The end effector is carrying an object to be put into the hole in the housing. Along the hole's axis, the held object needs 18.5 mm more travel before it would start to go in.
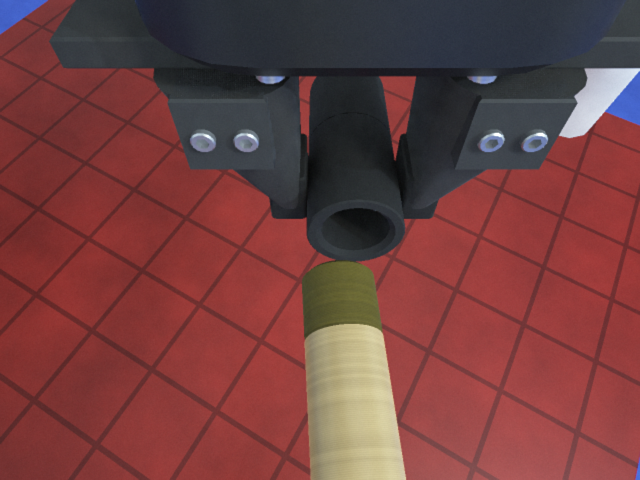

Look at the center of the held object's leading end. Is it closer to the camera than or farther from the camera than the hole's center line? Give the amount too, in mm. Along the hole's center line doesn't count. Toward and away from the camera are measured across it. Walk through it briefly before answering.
Leading end at x=337, y=276, hole at x=355, y=234
Gap along the axis ≈ 18.5 mm
Pushed straight in, it lands at x=335, y=210
Its miss has a component of 25.2 px closer to the camera
Scale that way ≈ 2.62 px/mm
Offset = 25.2 / 2.62 = 9.6 mm
=> Closer, 9.6 mm
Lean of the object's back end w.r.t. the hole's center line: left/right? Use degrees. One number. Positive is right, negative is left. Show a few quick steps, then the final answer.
Leading end at x=337, y=276
30 mm back along its center line: x=352, y=429
If it were straight, that would be at x=341, y=428
The difference has a component of 10.9 px right
At about 5.96 px/mm, that's 10.9 / 5.96 = 1.8 mm
Its back end leans asin(1.8 / 30) = 3° that way, so its leading end points left
=> +3
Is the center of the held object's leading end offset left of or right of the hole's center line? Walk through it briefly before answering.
Leading end at x=337, y=276, hole at x=355, y=234
Gap along the axis ≈ 18.5 mm
Pushed straight in, it lands at x=335, y=210
Its miss has a component of 19.0 px left
Scale that way ≈ 4.1 px/mm
Offset = 19.0 / 4.1 = 4.6 mm
=> Left
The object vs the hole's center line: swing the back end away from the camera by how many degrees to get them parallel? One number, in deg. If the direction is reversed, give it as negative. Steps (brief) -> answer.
Leading end at x=337, y=276
30 mm back along its center line: x=352, y=429
If it were straight, that would be at x=341, y=428
The difference has a component of 2.1 px farther from the camera
At about 1.56 px/mm, that's 2.1 / 1.56 = 1.3 mm
Its back end leans asin(1.3 / 30) = 2° that way, so its leading end points closer to the camera
=> -2
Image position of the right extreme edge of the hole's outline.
x=389, y=232
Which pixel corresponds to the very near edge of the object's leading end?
x=336, y=260
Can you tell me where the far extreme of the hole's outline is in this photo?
x=356, y=254
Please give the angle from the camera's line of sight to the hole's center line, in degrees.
52°
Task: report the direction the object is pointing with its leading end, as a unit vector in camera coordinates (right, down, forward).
[-0.06, -0.81, 0.58]
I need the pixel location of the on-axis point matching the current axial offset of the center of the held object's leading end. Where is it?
x=359, y=298
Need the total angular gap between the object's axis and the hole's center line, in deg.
4°
